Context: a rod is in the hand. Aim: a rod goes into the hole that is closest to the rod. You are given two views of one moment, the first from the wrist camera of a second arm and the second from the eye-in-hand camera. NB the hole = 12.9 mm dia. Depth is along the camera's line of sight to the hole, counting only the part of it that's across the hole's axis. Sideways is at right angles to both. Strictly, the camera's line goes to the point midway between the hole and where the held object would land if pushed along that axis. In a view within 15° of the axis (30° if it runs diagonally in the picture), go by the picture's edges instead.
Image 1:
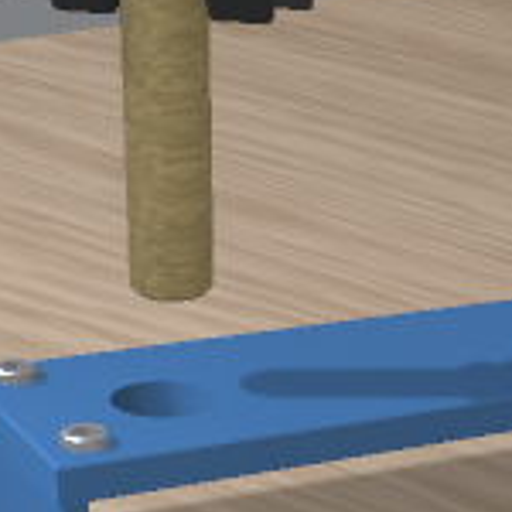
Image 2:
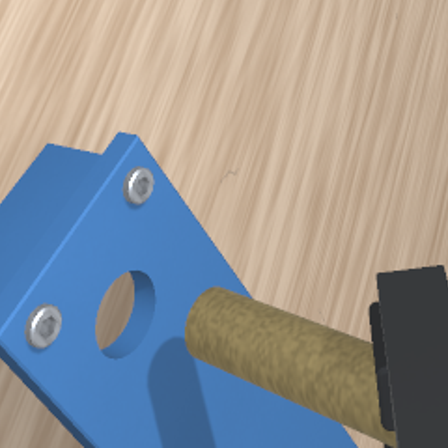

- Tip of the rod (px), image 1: [172, 288]
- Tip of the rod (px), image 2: [206, 321]
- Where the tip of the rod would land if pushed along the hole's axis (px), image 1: [172, 386]
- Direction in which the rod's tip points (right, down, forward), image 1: [-0.09, 0.89, 0.44]
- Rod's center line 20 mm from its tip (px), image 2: [299, 359]

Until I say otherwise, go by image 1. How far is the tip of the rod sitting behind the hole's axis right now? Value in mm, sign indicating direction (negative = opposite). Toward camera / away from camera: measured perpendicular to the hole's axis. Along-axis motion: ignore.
+4.6
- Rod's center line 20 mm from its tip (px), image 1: [168, 137]
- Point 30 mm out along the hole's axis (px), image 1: [162, 169]
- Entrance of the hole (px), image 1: [162, 399]

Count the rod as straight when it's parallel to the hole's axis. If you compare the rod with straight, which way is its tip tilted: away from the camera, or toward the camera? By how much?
Away from the camera, 5 degrees

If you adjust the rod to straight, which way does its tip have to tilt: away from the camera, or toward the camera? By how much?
Toward the camera, 5 degrees
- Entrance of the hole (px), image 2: [126, 313]
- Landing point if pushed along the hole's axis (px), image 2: [148, 302]

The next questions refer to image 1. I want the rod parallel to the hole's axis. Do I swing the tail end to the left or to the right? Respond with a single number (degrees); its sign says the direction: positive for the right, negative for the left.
+1
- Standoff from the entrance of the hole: 13.3 mm

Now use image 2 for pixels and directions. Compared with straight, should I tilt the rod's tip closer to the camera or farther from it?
Closer to the camera.

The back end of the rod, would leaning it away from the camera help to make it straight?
Yes
